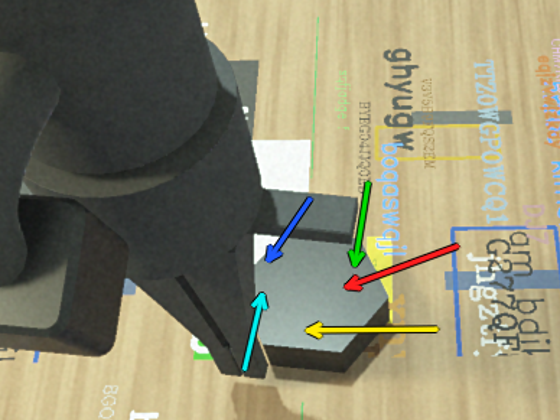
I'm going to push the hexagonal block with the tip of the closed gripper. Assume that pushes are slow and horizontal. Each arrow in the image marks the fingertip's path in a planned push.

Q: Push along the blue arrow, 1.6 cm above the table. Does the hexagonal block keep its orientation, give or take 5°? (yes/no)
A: no
